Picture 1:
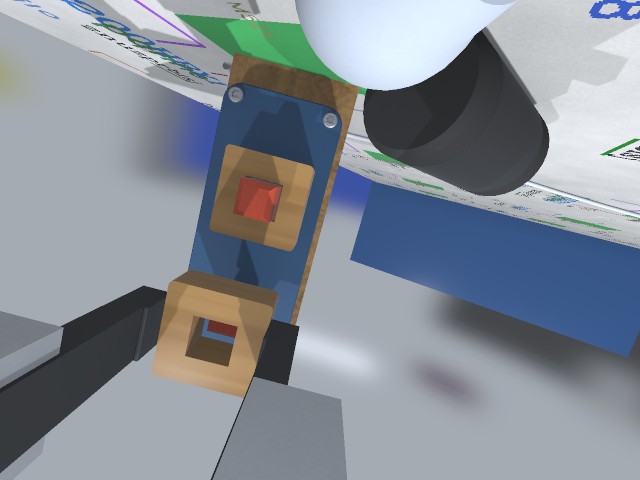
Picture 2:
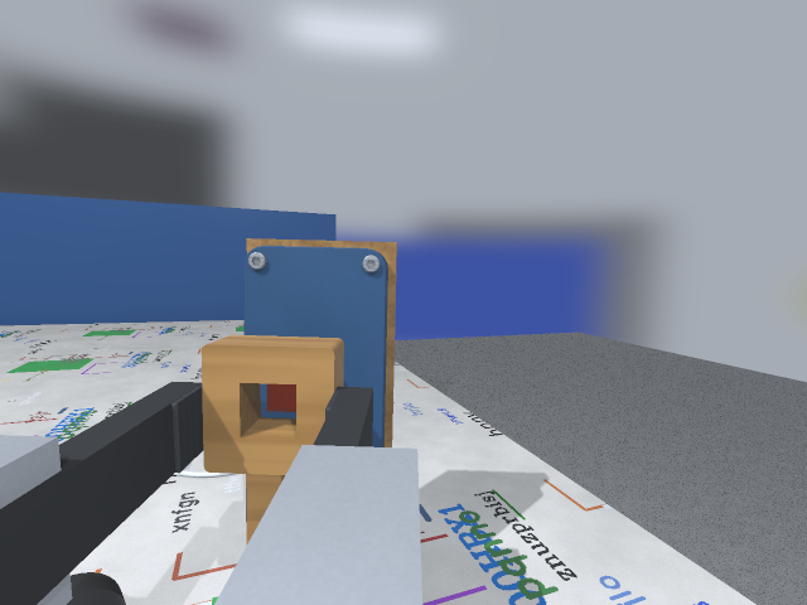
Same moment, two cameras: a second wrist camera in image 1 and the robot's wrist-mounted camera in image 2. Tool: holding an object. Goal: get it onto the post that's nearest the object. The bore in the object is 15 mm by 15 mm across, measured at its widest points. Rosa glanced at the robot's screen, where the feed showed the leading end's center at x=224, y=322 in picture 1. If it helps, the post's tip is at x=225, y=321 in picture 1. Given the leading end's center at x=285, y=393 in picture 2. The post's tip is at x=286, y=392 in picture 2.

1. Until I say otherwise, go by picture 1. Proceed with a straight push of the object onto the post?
Yes. It's lined up and straight, so push it straight on.

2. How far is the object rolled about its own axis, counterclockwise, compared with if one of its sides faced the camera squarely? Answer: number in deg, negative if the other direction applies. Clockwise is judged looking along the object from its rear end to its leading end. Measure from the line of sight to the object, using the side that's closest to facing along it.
+21
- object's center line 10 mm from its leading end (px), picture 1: x=215, y=334
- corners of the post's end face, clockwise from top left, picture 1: x=216, y=306, x=240, y=313, x=235, y=336, x=211, y=329
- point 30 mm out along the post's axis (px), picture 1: x=194, y=363
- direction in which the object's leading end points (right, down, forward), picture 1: [0.02, -0.17, 0.99]
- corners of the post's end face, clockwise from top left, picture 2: x=270, y=376, x=302, y=377, x=302, y=408, x=271, y=407
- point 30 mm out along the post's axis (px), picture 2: x=248, y=432
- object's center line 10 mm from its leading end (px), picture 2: x=274, y=405
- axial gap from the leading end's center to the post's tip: 1 mm
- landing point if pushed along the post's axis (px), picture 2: x=286, y=392
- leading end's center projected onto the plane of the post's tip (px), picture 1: x=225, y=321
